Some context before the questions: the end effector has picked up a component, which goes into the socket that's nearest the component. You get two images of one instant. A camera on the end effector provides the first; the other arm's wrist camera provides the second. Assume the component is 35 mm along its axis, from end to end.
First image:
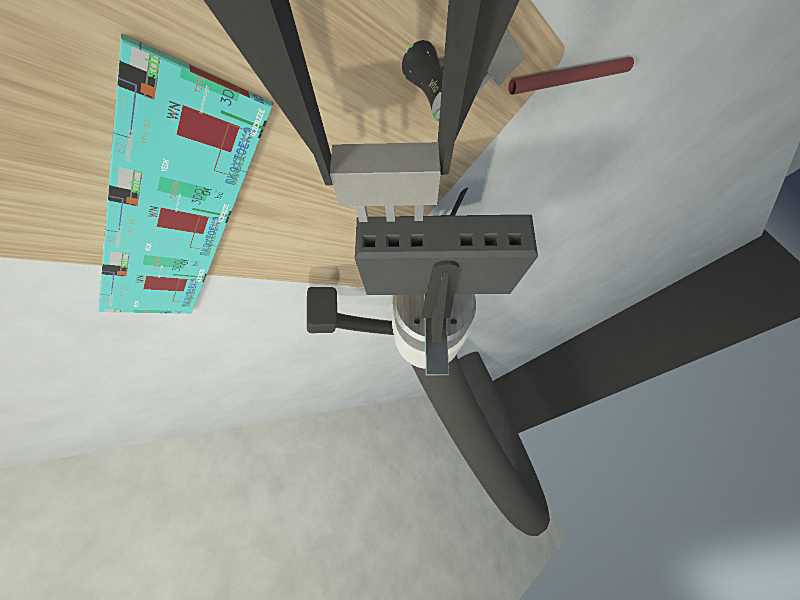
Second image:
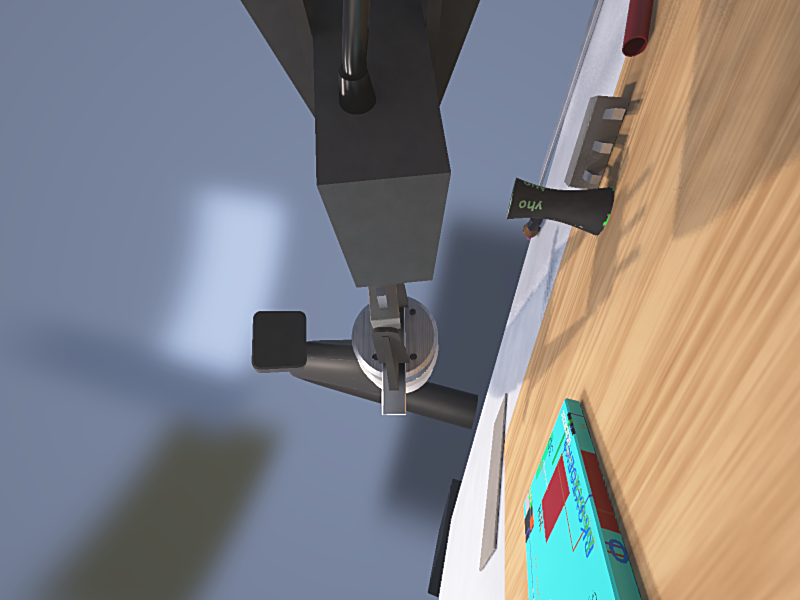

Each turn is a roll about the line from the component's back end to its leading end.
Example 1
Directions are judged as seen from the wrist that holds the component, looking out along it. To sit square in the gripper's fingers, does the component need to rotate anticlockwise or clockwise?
anticlockwise

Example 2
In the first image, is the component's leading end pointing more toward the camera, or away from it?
away

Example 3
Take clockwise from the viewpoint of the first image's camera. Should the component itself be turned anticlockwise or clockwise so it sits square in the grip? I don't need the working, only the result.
anticlockwise

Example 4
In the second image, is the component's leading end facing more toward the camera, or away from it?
toward

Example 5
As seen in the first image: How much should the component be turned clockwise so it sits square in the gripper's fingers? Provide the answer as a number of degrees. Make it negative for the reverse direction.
-5

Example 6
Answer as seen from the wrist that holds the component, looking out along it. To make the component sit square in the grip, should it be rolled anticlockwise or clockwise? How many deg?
5 degrees anticlockwise
